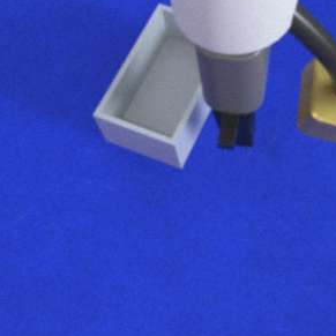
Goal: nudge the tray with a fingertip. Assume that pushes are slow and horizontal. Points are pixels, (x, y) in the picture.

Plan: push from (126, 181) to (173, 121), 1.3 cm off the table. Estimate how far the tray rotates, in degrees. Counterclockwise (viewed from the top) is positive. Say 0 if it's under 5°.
15
